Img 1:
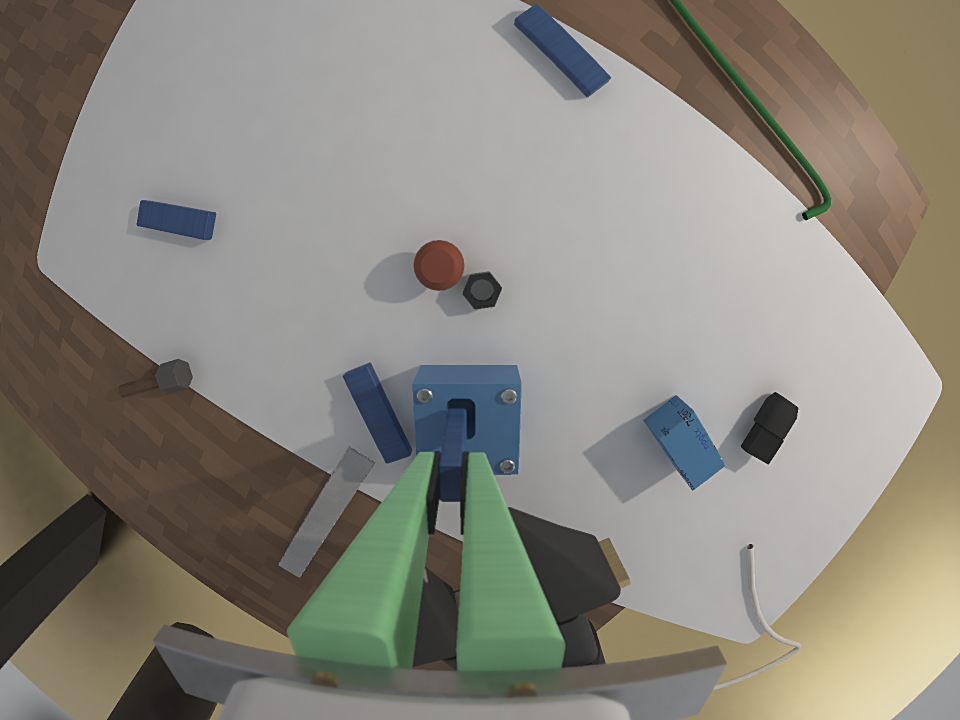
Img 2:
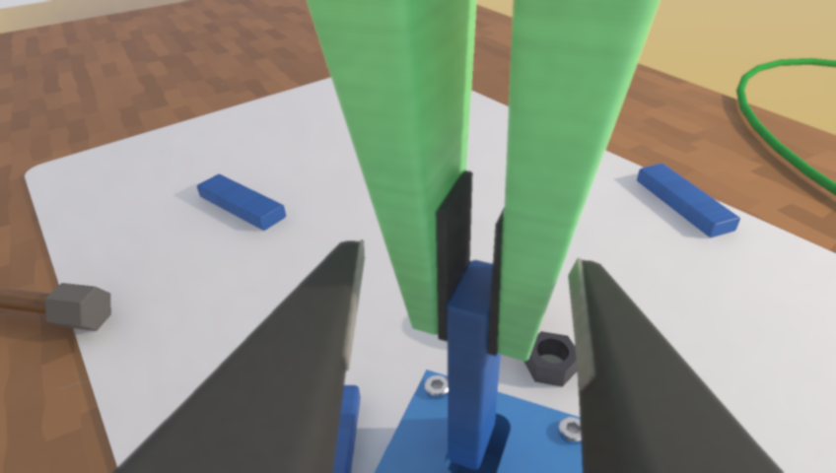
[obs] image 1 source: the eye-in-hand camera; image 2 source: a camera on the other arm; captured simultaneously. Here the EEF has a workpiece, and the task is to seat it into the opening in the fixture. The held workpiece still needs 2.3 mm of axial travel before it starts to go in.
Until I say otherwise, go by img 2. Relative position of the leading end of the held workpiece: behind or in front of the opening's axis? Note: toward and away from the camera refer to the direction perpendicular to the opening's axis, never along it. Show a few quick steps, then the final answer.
Img 2: leading end at (471, 439), opening at (478, 443)
Img 1: leading end at (457, 423), opening at (461, 419)
Let g be the gap along the axis, d the offset away from img 2's camera, and s the offset to the right in img 2
s ≈ -1.7 mm
In img 2 it looks 0.6 mm out along the axis: 0.53 g + 0.85 d + 0.01 s = 0.6
In img 1 it looks 2.2 mm out along the axis: 0.39 g - 0.84 d - 0.37 s = 2.2
Solving: g = 2.4 mm, d = -0.8 mm
So: In front
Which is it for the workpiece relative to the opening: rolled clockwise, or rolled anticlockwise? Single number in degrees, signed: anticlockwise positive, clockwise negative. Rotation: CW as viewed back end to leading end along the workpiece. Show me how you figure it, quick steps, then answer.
Across its leading end, its midline runs from (458, 434) to (485, 444)
Matched to the opening, that would run from (458, 434) to (485, 444)
So it's rolled about 0°
So: 0
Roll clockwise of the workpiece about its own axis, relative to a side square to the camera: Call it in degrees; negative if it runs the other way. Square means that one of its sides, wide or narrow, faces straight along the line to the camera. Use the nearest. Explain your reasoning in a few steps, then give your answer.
Across its leading end, its midline runs from (458, 434) to (485, 444)
Square to the camera, that would run from (457, 438) to (486, 441)
So it's rolled about 16° clockwise
So: 16
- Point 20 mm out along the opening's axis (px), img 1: (458, 438)
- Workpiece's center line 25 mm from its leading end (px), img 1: (454, 449)
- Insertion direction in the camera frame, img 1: [0.01, -0.26, 0.96]
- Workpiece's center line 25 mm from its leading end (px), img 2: (474, 375)
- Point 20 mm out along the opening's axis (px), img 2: (480, 393)
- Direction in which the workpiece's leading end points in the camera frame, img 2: [0.04, 0.79, 0.61]
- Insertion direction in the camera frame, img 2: [0.04, 0.79, 0.61]
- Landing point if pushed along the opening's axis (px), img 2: (471, 445)
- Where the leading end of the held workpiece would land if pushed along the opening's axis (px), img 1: (457, 421)
